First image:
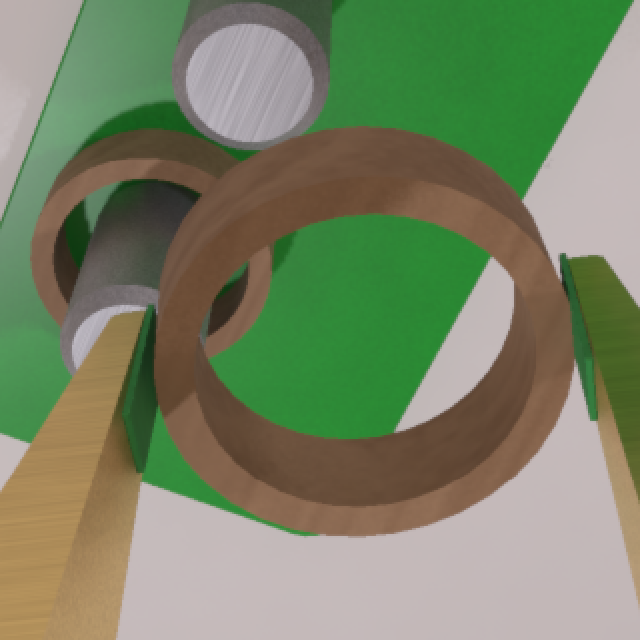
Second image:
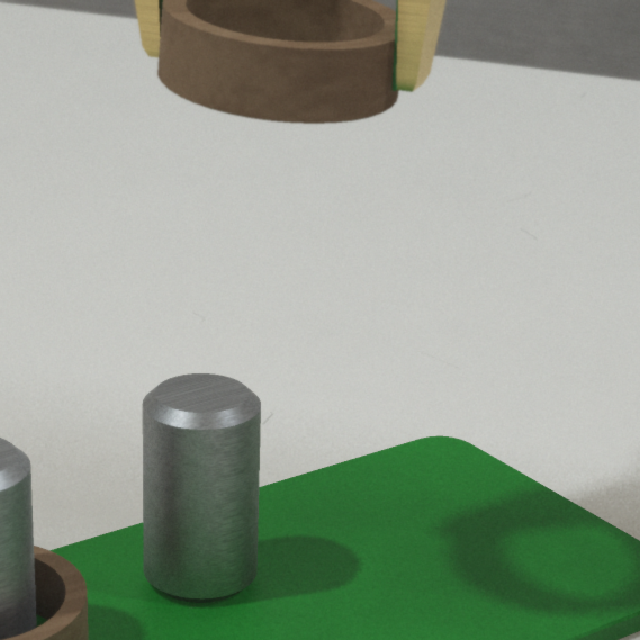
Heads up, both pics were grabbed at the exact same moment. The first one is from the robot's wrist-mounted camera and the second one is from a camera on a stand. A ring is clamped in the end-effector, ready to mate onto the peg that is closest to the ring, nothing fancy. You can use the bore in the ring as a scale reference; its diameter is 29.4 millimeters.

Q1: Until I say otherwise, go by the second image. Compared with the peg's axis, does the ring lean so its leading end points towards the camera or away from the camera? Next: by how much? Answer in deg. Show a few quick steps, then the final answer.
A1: If it were straight, the ring would be seen about 75° from end-on
It's seen about 73° from end-on
Its tail end leans 75 - 73 = 2° towards the camera, so its leading end points away from the camera
=> Away, 2°

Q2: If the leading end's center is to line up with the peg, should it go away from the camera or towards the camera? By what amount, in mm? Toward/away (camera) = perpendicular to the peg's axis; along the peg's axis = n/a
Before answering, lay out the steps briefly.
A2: The second image: leading end at (277,84), peg at (201,392)
The first image: leading end at (356,306), peg at (249,84)
Let g be the gap along the axis, d the offset away from the second image's camera, and s the offset to the right in the second image
s ≈ 11.0 mm
In the second image it looks 46.1 mm out along the axis: 0.91 g + 0.42 d - 0.01 s = 46.1
In the first image it looks 18.4 mm out along the axis: 0.38 g - 0.69 d - 0.62 s = 18.4
Solving: g = 53.9 mm, d = -6.8 mm
=> Away, 6.8 mm

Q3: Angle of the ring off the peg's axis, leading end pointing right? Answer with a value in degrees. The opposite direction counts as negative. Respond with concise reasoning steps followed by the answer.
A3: Leading end at (277,84)
10 mm back along its center line: (284,18)
If it were straight, that would be at (279,17)
The difference has a component of 5.2 px right
At about 6.81 px/mm, that's 5.2 / 6.81 = 0.8 mm
Its tail end leans asin(0.8 / 10) = 5° that way, so its leading end points left
=> -5
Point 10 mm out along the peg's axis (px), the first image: (244,116)
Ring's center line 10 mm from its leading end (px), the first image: (365,363)
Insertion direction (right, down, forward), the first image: [0.00, -0.48, 0.88]
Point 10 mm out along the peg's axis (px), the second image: (202,336)
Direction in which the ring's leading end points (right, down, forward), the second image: [-0.10, 0.88, 0.46]
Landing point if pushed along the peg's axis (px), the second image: (269,411)
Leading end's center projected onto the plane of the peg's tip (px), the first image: (355,84)
